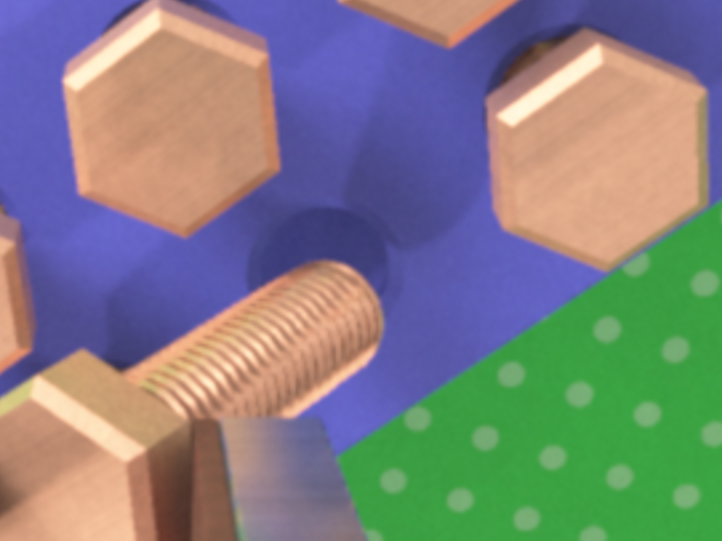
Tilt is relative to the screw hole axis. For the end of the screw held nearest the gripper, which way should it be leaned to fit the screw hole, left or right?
right

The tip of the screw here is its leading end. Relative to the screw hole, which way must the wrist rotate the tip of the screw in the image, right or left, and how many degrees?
Left, 29 degrees
